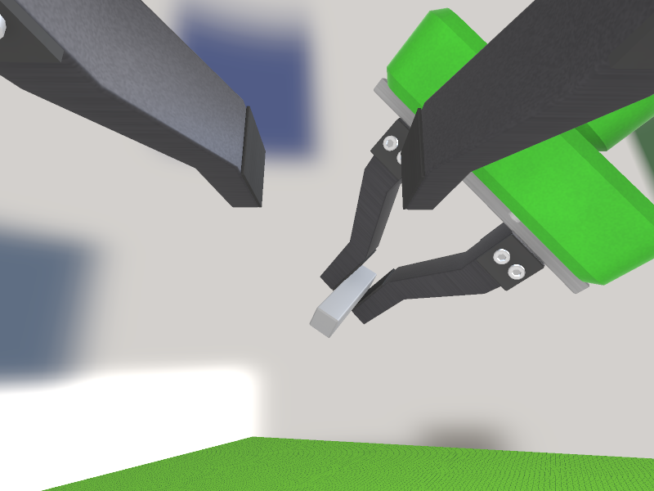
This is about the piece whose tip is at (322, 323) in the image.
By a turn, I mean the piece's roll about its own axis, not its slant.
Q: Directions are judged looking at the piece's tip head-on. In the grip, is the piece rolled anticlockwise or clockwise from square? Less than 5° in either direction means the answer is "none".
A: Anticlockwise
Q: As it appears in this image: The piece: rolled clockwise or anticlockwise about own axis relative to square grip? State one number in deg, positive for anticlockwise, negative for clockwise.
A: +18
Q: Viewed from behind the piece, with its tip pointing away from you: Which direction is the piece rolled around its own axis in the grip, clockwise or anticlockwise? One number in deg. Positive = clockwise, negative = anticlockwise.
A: +18
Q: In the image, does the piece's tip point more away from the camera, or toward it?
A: Toward
